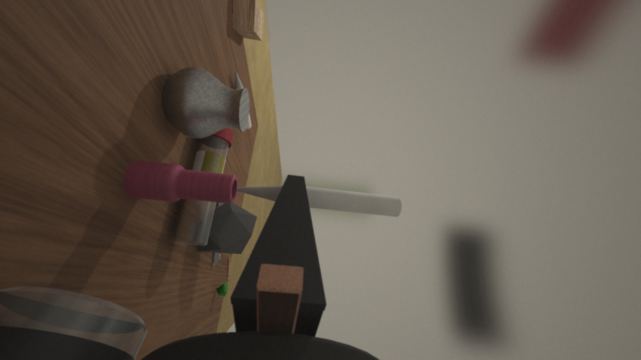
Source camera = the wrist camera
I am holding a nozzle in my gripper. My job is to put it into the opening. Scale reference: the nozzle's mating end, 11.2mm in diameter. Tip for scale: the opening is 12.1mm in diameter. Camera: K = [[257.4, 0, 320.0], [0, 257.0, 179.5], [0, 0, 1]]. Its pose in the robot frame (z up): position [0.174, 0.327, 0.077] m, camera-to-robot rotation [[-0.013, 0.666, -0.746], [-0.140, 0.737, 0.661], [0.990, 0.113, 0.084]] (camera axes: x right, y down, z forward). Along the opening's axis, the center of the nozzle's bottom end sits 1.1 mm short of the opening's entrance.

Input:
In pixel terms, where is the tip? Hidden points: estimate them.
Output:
(236, 189)
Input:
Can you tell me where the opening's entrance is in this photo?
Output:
(234, 189)
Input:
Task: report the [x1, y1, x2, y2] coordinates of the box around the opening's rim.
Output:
[231, 179, 237, 199]
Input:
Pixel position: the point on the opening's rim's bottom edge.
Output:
(233, 199)
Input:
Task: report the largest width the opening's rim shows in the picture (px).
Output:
20 px
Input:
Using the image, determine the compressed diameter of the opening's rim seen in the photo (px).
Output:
5 px
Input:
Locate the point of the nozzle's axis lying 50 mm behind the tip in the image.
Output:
(318, 198)
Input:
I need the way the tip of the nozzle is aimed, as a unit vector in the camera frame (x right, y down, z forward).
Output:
[-0.99, -0.11, -0.09]
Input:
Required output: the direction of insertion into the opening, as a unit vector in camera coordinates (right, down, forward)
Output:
[-0.99, -0.11, -0.08]
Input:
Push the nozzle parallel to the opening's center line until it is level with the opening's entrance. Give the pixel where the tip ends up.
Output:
(234, 189)
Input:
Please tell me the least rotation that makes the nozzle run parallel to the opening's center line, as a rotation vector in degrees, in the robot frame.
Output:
[0, 0, 0]
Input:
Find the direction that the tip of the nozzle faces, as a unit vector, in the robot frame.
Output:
[0.00, -0.01, -1.00]
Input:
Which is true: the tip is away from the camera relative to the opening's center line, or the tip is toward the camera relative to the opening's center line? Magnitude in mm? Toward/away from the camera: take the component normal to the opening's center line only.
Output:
Unclear from this view: probably between 1 mm toward and 10 mm away. A closer look or another angle would help.
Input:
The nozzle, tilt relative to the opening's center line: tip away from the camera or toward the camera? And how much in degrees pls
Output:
0°
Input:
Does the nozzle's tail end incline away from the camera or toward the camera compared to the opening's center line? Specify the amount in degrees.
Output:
0°
